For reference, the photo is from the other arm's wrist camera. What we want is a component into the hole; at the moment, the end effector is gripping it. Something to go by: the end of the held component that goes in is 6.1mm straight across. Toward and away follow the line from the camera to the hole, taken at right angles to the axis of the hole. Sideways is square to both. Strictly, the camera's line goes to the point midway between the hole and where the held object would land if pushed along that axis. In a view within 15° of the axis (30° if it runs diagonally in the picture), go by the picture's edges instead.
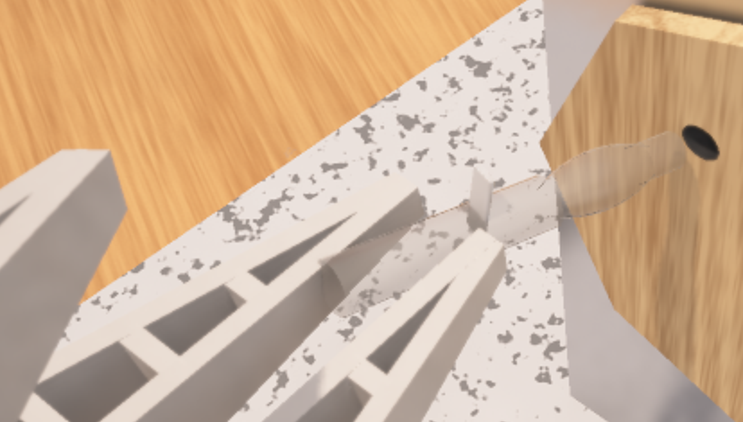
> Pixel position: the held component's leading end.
(674,149)

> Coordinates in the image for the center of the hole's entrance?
(700,143)

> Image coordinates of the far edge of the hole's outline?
(692,151)

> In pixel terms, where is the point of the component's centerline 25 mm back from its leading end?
(547,201)

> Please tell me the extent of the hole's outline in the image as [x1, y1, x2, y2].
[683, 126, 717, 159]

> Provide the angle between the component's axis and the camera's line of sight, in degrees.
53

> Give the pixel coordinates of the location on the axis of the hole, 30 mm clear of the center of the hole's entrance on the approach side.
(581,271)

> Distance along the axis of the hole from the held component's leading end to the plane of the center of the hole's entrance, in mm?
2.7 mm

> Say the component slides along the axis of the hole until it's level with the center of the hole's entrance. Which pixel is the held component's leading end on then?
(684,138)

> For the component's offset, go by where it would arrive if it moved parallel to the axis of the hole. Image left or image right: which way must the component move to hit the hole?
Image right

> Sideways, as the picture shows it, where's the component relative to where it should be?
Too far left

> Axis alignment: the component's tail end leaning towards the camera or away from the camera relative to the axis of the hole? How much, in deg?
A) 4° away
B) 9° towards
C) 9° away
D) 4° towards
B

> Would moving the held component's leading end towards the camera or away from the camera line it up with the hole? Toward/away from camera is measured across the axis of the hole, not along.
towards

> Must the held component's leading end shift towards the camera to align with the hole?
yes

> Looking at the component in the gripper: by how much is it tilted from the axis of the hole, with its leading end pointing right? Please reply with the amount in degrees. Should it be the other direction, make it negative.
19
